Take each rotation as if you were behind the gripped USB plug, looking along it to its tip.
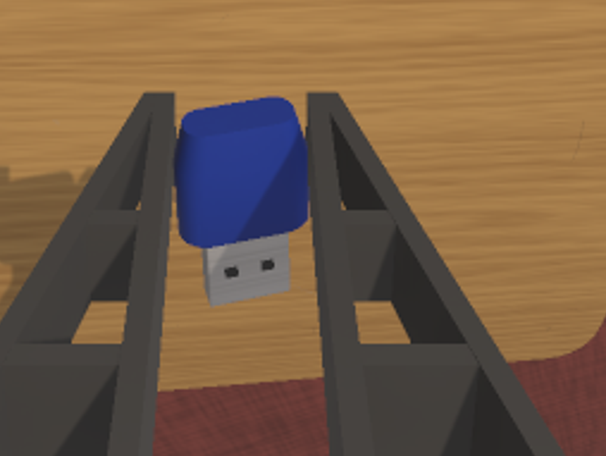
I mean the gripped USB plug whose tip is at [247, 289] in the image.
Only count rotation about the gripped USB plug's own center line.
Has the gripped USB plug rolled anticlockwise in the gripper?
yes
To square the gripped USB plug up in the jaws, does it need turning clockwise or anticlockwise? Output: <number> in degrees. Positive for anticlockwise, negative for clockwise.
-14
